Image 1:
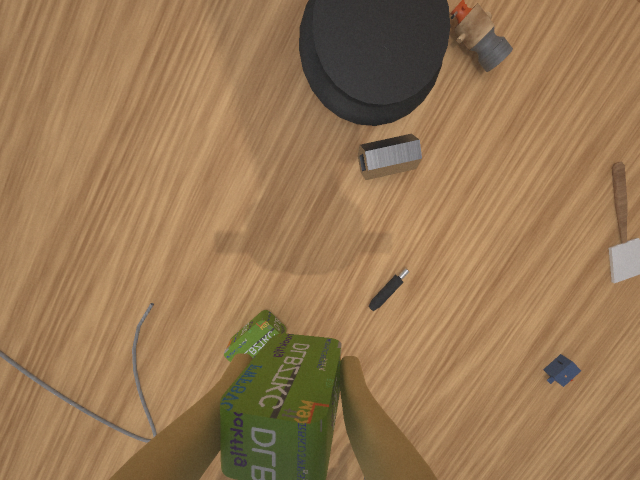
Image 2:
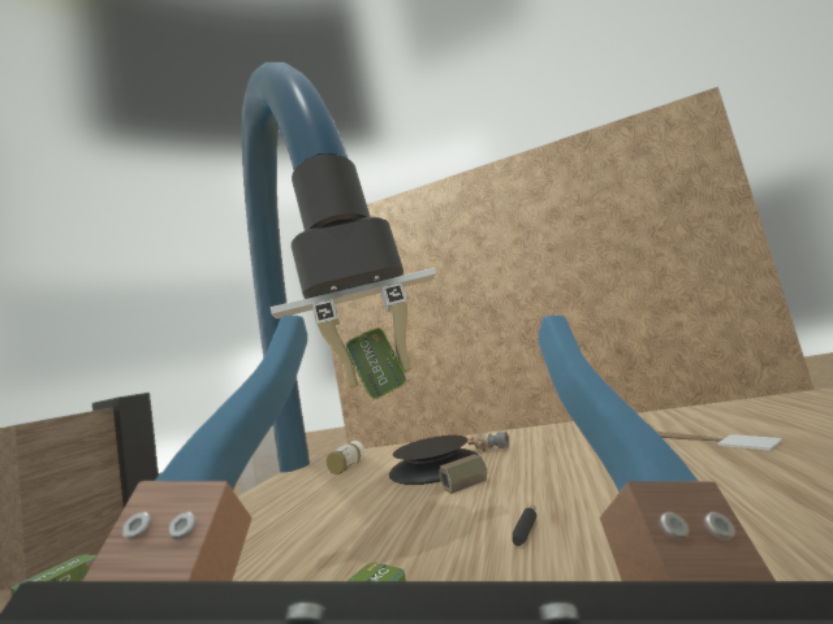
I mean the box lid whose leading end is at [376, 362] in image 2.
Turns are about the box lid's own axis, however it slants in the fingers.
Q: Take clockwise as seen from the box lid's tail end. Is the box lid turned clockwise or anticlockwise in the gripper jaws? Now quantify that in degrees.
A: clockwise, 11°
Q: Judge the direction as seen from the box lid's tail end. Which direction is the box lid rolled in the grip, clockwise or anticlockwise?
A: clockwise
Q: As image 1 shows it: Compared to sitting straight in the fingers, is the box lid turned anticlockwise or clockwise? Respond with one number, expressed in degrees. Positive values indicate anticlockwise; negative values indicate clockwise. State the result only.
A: -11
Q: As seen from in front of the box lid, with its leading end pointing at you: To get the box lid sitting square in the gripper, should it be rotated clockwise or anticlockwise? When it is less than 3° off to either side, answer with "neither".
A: clockwise
